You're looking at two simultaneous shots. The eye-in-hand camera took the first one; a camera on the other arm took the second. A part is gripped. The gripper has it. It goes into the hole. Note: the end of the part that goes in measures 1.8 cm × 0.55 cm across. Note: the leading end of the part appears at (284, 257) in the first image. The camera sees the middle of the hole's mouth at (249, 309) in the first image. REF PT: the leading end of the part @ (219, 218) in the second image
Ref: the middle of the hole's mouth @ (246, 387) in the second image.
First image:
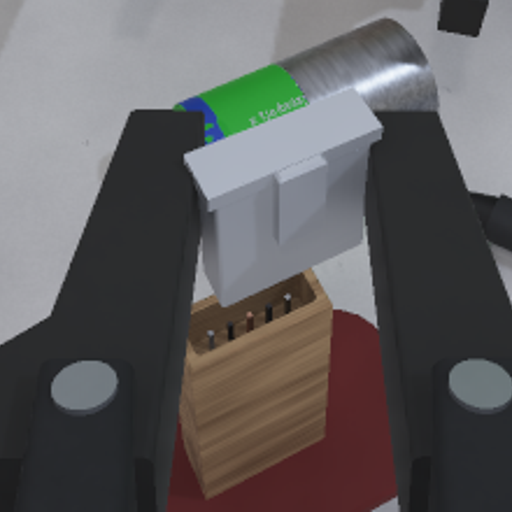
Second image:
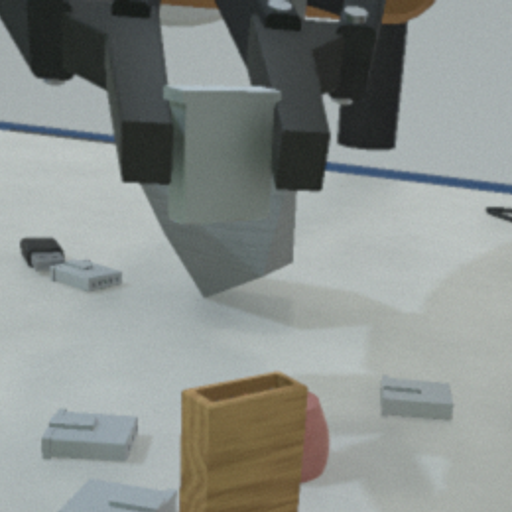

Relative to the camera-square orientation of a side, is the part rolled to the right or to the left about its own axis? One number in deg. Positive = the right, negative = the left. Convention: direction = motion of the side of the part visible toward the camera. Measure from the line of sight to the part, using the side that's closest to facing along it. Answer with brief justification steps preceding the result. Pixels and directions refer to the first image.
Across its leading end, its midline runs from (212, 289) to (352, 226)
Square to the camera, that would run from (205, 257) to (362, 257)
So it's rolled about 27° to the right
Answer: 27
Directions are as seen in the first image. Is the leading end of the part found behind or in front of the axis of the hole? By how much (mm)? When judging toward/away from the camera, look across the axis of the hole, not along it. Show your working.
The first image: leading end at (284, 257), hole at (249, 309)
The second image: leading end at (219, 218), hole at (246, 387)
Let g be the gap along the axis, d the offset away from the first image's camera, and s the offset to the right in the first image
s ≈ 4.5 mm
In the first image it looks 5.4 mm out along the axis: 0.49 g + 0.87 d - 0.03 s = 5.4
In the second image it looks 29.3 mm out along the axis: 0.93 g - 0.37 d - 0.07 s = 29.3
Solving: g = 28.1 mm, d = -9.5 mm
Answer: 9.5 mm in front
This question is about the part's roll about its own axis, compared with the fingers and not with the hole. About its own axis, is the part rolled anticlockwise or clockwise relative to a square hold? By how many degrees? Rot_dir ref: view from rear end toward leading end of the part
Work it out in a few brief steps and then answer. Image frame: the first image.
Across its leading end, its midline runs from (212, 289) to (352, 226)
Square in the fingers, that would run from (205, 257) to (362, 257)
So it's rolled about 27° anticlockwise
Answer: 27° anticlockwise
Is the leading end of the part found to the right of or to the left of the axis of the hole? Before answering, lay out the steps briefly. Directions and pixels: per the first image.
Leading end at (284, 257), hole at (249, 309)
Gap along the axis ≈ 28.2 mm
Pushed straight in, it lands at (283, 373)
Its miss has a component of 32.9 px to the right
Scale that way ≈ 7.33 px/mm
Offset = 32.9 / 7.33 = 4.5 mm
Answer: right
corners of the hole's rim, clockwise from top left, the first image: (179, 319), (298, 264), (318, 299), (196, 357)
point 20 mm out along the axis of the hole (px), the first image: (246, 228)
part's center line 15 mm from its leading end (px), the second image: (222, 129)
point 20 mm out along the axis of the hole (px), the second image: (251, 279)
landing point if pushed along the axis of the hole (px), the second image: (214, 368)
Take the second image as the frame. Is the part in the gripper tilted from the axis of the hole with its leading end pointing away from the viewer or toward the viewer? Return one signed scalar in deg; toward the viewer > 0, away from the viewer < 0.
0
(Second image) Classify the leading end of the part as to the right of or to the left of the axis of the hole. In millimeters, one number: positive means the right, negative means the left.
-6.0
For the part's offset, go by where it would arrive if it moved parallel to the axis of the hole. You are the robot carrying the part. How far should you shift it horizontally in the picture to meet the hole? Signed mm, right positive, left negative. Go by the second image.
+6.0 mm
